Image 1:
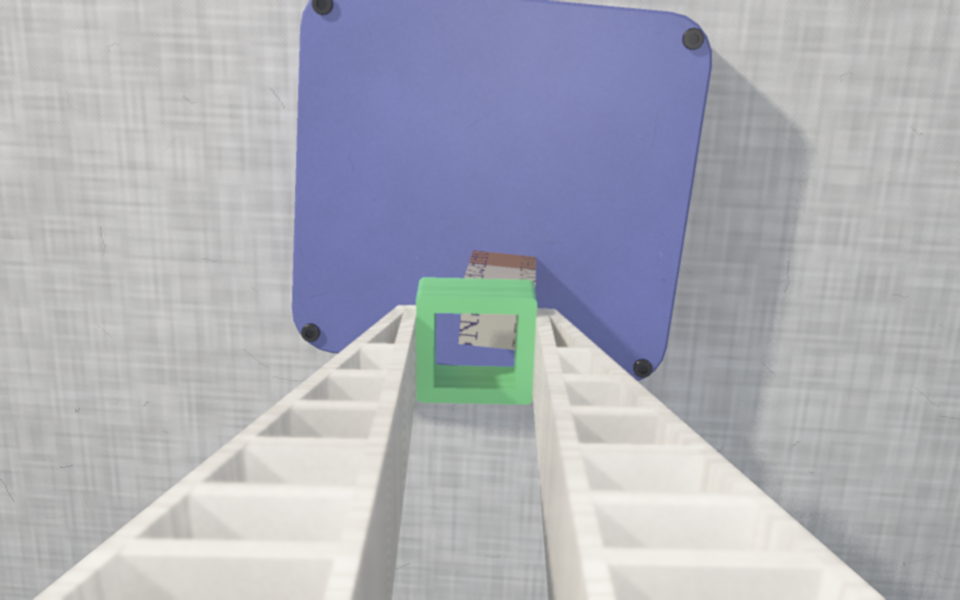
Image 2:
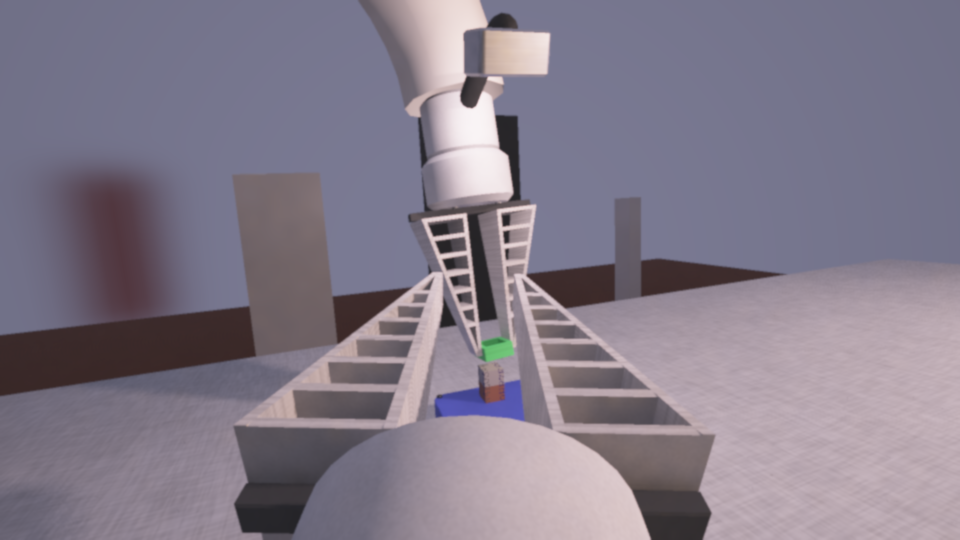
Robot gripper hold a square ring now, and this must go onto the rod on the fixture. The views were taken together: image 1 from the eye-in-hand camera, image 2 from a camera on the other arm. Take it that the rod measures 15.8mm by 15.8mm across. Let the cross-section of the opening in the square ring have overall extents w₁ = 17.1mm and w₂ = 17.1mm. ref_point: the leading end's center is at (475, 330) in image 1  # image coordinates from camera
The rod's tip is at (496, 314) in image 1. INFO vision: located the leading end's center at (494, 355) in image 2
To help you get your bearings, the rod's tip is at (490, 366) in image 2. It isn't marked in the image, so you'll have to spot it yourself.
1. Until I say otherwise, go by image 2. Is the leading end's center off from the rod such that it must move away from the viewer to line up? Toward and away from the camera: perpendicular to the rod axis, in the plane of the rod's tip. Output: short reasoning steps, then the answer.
Image 2: leading end at (494, 355), rod at (490, 366)
Image 1: leading end at (475, 330), rod at (496, 314)
Let g be the gap along the axis, d the offset away from image 2's camera, and s the offset to the right in image 2
s ≈ 3.3 mm
In image 2 it looks 8.5 mm out along the axis: 0.93 g + 0.36 d = 8.5
In image 1 it looks 4.1 mm out along the axis: 0.31 g + 0.92 d - 0.26 s = 4.1
Solving: g = 8.1 mm, d = 2.7 mm
Answer: no

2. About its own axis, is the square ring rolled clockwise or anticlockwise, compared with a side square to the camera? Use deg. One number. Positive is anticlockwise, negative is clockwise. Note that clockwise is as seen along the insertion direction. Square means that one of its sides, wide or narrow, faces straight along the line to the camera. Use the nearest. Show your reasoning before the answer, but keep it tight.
Across its leading end, its midline runs from (479, 359) to (507, 351)
Square to the camera, that would run from (478, 357) to (509, 353)
So it's rolled about 21° anticlockwise
Answer: 21

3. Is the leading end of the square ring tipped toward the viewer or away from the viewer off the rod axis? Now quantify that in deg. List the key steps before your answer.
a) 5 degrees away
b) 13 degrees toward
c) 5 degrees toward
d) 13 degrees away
If it were straight, the square ring would be seen about 70° from end-on
It's seen about 75° from end-on
Its tail end leans 75 - 70 = 5° away from the viewer, so its leading end points toward the viewer
Answer: c

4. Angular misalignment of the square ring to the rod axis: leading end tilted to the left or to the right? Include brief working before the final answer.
Leading end at (494, 355)
10 mm back along its center line: (492, 342)
If it were straight, that would be at (493, 343)
The difference has a component of 1.3 px to the left
At about 1.28 px/mm, that's 1.3 / 1.28 = 1.0 mm
Its tail end leans asin(1.0 / 10) = 6° that way, so its leading end points to the right
Answer: right

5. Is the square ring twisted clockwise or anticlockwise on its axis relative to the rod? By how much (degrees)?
anticlockwise, 4 degrees

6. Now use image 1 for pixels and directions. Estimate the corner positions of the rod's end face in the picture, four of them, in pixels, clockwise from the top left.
(464, 277), (535, 284), (527, 351), (458, 343)

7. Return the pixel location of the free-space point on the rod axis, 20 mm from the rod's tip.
(491, 344)

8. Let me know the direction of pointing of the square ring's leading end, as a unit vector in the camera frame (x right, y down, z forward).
[0.00, -0.39, 0.92]

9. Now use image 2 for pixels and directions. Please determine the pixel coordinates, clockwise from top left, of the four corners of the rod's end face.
(477, 365), (496, 361), (503, 368), (484, 371)

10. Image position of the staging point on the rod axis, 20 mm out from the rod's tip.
(489, 342)

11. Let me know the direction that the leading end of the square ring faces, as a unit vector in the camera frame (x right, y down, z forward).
[0.15, 0.99, 0.07]

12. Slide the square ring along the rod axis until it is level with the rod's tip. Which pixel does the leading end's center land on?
(494, 365)

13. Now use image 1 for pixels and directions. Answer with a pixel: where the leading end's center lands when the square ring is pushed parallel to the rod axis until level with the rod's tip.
(478, 318)

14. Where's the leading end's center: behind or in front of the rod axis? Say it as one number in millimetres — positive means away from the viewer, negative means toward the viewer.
1.8

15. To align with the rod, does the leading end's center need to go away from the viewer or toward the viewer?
toward
